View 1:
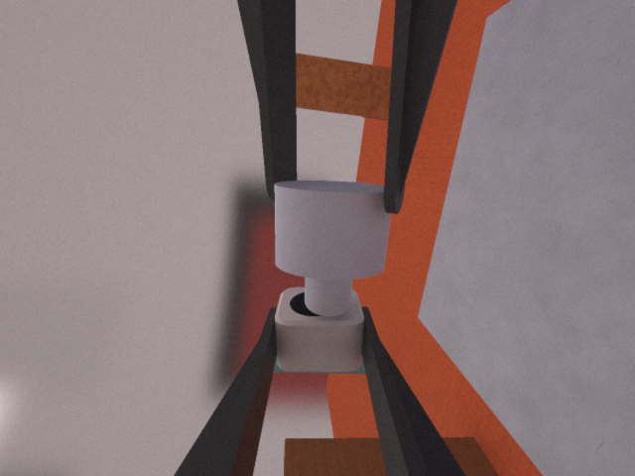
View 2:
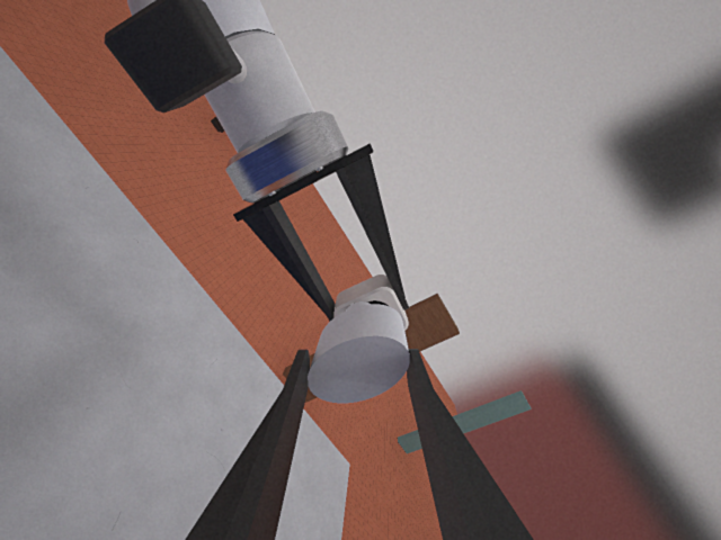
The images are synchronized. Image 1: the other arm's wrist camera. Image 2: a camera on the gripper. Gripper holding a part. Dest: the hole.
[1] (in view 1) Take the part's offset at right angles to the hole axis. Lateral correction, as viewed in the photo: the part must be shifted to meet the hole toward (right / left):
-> Left

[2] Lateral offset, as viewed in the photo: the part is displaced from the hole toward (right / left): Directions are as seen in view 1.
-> Right

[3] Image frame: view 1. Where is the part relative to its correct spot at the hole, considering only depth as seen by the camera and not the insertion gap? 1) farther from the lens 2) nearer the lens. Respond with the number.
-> 2

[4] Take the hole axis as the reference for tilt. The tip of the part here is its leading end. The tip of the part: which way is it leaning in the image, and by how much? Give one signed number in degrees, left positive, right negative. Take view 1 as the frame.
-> 2°

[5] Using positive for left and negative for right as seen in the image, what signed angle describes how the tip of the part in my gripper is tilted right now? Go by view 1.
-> 2°

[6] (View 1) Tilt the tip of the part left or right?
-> Right
